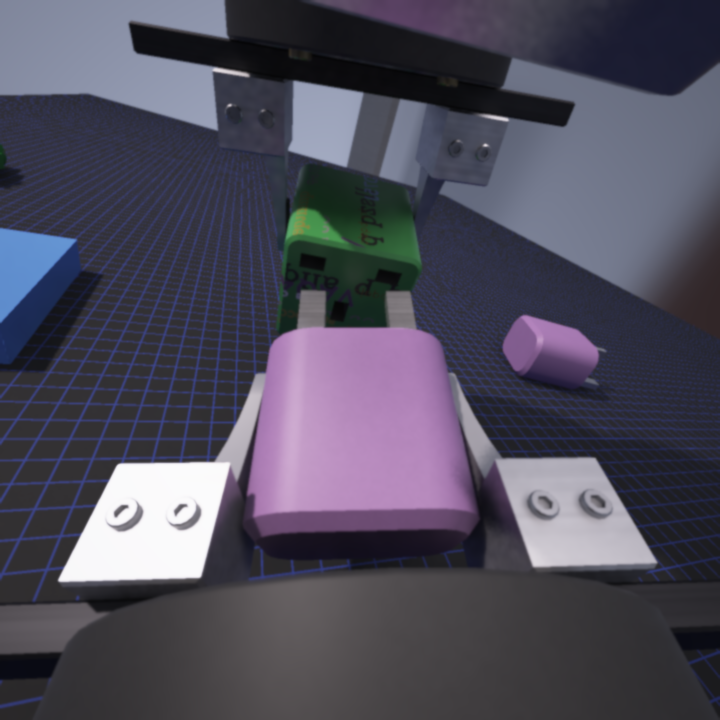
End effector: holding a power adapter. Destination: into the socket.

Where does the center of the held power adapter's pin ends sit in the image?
(354, 320)
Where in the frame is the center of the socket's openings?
(344, 294)
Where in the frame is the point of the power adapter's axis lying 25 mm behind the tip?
(356, 395)
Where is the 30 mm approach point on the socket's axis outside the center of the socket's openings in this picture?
(341, 375)
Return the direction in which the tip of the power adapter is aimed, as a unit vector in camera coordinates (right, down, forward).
[-0.03, -0.80, 0.60]
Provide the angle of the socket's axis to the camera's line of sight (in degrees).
42
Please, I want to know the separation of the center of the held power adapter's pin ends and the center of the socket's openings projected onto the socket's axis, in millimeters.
11.0
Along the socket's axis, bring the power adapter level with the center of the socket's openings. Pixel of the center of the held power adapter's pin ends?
(354, 294)
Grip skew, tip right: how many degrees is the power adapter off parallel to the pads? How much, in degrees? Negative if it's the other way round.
0
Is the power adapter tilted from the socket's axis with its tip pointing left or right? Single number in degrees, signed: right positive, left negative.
-1
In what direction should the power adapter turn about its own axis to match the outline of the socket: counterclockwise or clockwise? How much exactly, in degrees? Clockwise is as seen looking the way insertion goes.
12° clockwise
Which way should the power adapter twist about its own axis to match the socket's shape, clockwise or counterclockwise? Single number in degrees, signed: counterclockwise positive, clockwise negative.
-12
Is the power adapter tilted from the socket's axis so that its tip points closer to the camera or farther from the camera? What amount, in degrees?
0°
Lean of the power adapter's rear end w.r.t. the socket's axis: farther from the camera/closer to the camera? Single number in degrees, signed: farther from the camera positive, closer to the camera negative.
0
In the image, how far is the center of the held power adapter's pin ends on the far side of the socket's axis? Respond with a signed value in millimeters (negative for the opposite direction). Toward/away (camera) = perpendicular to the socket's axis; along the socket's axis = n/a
-0.2
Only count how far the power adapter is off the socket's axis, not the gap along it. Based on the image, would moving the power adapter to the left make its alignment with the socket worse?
No
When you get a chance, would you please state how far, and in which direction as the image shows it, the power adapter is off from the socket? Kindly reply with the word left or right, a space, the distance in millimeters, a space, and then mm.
right 3.2 mm
